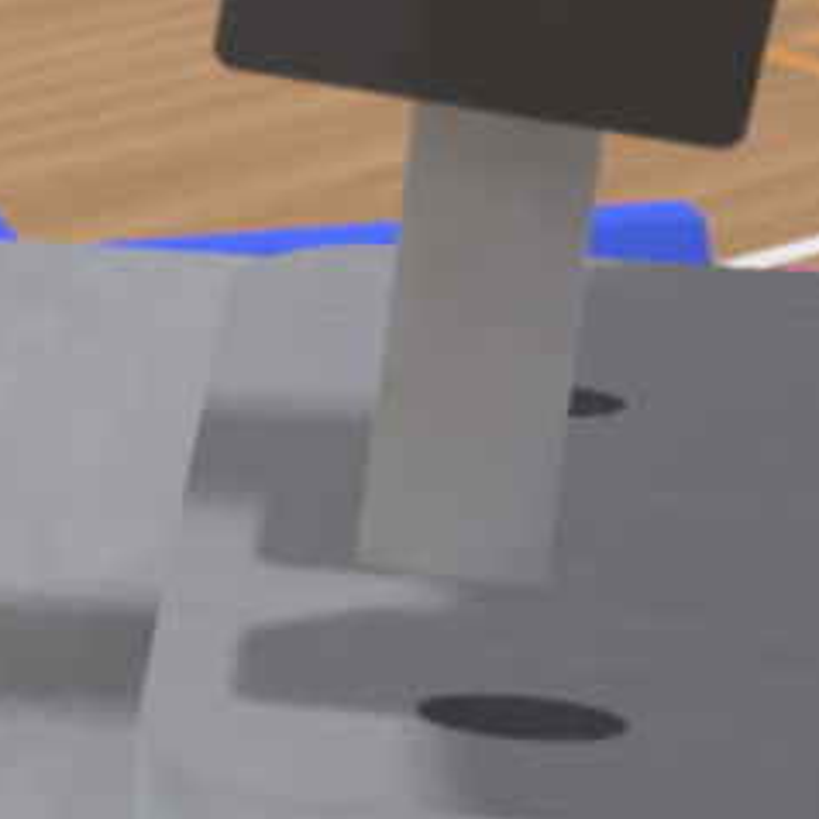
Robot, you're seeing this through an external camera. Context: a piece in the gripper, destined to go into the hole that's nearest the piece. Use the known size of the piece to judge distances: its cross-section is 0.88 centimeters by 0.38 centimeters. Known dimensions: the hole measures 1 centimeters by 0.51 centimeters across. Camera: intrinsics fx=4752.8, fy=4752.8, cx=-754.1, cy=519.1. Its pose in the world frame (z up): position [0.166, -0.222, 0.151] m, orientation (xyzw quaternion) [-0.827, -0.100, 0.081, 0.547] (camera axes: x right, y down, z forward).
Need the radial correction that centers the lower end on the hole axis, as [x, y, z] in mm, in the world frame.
[3.8, -0.1, 0.0]
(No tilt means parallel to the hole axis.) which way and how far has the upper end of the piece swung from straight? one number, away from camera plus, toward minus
+13°
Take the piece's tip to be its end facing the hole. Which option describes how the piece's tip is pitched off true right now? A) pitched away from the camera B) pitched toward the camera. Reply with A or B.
B
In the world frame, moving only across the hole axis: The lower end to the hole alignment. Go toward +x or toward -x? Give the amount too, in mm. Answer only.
3.8 mm +x
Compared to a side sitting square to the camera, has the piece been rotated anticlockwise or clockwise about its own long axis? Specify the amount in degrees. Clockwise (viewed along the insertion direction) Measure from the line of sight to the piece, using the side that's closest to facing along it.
1° anticlockwise
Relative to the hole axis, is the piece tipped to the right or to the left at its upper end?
Right
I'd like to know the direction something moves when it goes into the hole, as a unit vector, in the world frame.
[0.00, 0.00, -1.00]
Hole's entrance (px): [521, 717]
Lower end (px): [451, 570]
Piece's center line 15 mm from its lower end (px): [490, 259]
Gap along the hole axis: 7.4 mm
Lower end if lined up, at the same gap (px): [534, 577]
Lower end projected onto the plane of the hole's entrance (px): [440, 709]
